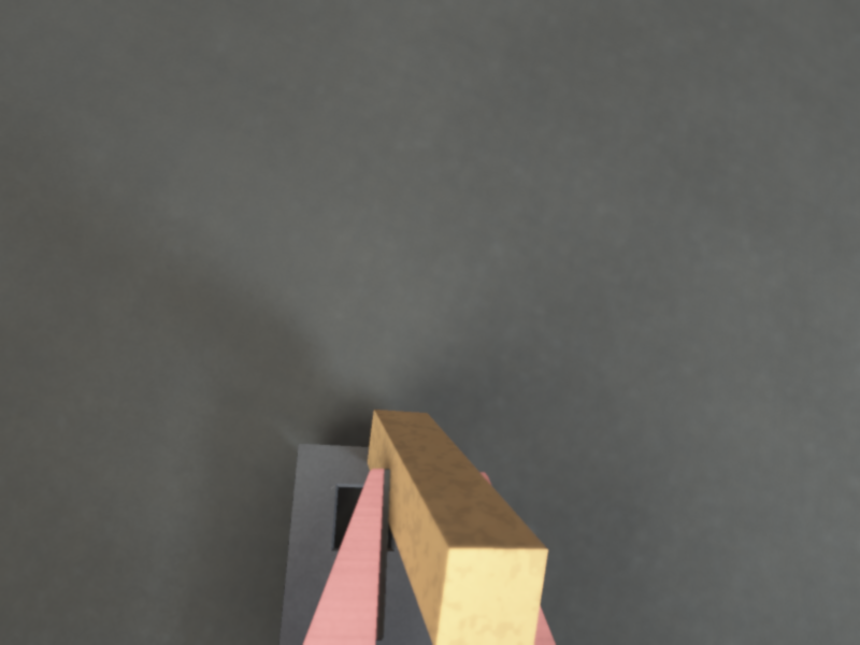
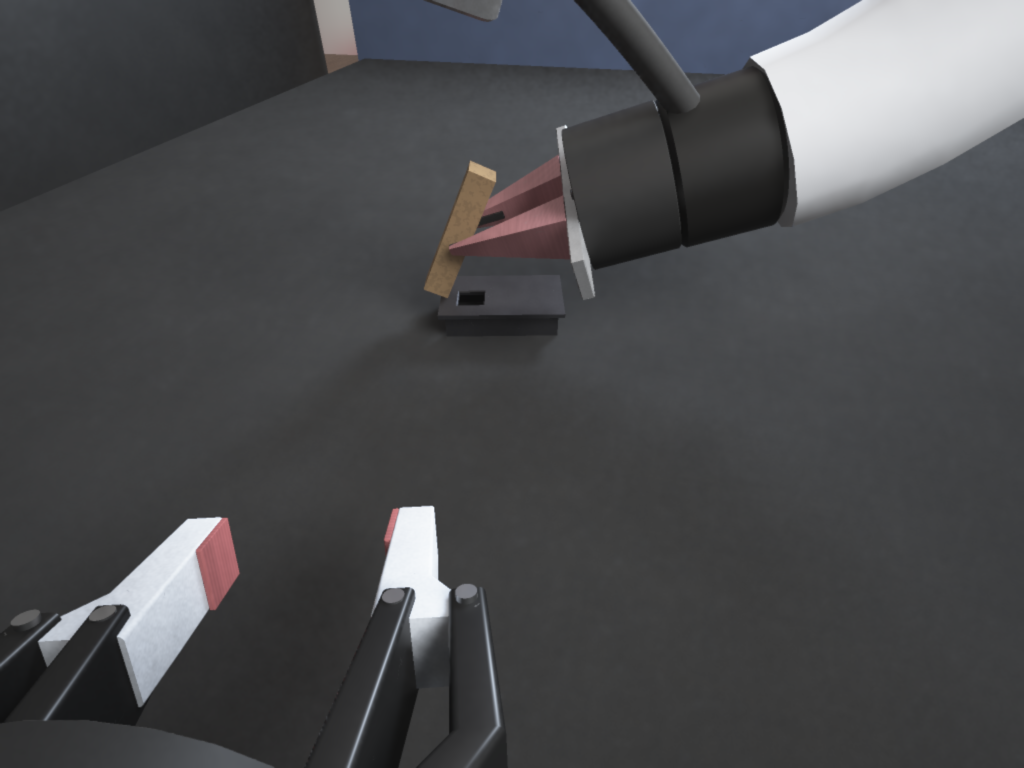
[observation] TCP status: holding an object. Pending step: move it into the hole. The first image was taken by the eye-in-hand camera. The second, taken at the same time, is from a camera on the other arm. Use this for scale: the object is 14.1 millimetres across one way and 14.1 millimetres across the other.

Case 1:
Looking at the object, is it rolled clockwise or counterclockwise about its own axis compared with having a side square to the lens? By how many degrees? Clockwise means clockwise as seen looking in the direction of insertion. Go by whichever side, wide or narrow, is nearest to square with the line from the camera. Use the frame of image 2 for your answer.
5° counterclockwise

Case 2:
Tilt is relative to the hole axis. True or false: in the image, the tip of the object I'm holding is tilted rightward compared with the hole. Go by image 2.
False

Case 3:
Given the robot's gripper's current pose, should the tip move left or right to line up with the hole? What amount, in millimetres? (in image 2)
19 mm right

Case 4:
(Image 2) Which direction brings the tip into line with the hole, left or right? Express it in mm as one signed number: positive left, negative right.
-19

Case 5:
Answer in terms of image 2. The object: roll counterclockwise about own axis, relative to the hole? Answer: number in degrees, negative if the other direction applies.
0

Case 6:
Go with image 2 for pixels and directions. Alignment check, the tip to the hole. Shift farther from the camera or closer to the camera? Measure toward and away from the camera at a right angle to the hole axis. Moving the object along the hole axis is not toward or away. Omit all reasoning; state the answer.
Closer

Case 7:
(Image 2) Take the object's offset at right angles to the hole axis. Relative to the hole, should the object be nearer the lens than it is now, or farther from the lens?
Nearer

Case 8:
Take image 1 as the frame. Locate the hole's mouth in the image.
(365, 517)

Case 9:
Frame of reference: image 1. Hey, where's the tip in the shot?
(397, 437)

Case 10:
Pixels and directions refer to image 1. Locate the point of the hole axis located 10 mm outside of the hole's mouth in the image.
(372, 517)

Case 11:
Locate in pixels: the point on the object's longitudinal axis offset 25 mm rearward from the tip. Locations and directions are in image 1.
(418, 473)

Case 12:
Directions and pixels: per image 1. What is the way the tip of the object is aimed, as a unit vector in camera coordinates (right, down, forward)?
[-0.24, -0.10, 0.97]

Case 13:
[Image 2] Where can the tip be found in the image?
(437, 287)

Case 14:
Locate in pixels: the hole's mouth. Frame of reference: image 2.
(471, 297)

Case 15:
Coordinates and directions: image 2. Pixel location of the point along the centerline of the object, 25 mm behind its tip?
(451, 250)

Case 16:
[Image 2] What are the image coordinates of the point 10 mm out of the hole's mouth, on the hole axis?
(470, 282)

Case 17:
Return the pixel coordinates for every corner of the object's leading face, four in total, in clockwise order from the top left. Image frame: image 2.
(426, 276), (449, 285), (447, 298), (423, 289)

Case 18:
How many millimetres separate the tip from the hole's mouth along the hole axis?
3 mm

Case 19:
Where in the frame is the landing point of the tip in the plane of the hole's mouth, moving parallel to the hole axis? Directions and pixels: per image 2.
(437, 292)

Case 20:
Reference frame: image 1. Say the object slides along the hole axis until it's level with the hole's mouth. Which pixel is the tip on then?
(395, 439)

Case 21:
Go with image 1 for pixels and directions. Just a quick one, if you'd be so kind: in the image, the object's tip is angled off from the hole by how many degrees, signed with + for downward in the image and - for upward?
-24°
